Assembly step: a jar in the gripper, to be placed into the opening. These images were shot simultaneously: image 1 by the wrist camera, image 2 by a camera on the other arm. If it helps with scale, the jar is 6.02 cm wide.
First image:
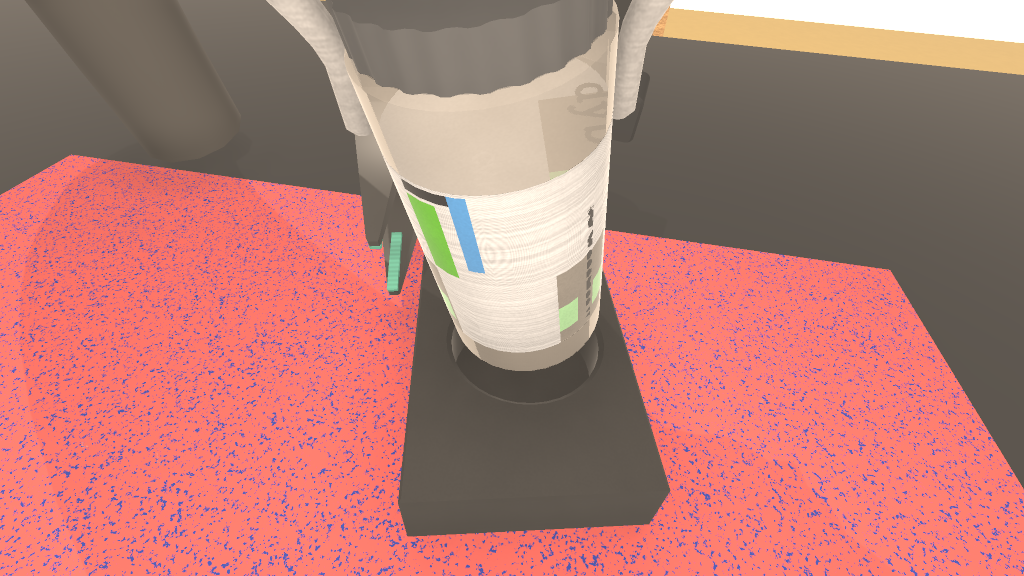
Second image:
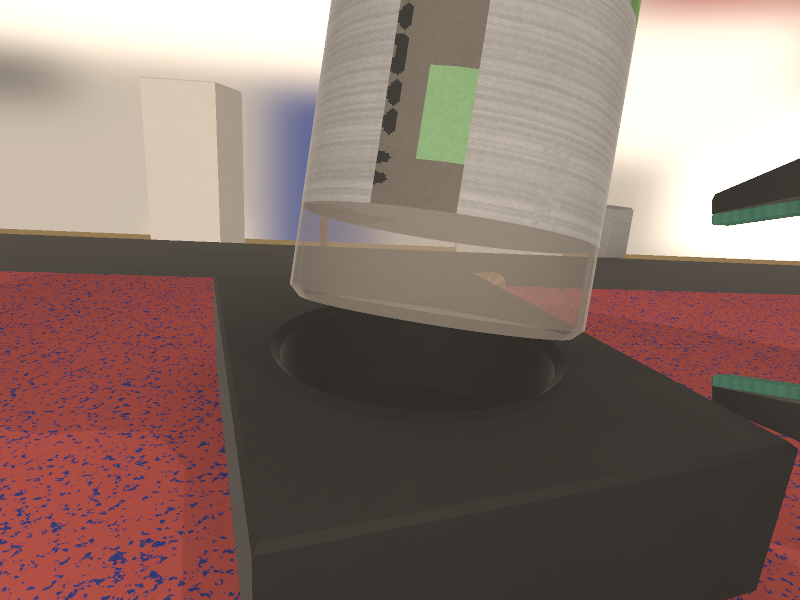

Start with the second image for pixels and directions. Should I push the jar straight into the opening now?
Not yet. Tilt the jar's top 5° left and 14° closer to the camera, pivoting on its leading end. Move the jar 3 mm left and 8 mm farther from the camera. Then push it straight in.
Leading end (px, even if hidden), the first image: [526, 306]
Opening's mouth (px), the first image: [525, 336]
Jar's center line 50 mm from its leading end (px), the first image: [512, 226]
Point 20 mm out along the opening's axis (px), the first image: [528, 303]
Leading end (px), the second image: [433, 314]
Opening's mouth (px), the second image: [417, 342]
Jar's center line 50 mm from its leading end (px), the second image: [471, 74]
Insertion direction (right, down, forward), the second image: [-0.06, 0.96, 0.29]
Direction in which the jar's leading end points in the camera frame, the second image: [-0.15, 0.99, 0.04]
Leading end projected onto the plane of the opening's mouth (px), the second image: [430, 356]
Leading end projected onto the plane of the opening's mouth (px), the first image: [524, 321]
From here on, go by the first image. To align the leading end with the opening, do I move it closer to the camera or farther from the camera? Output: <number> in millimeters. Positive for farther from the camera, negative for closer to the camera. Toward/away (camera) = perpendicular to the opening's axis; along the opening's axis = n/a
-8
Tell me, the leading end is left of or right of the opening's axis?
Left
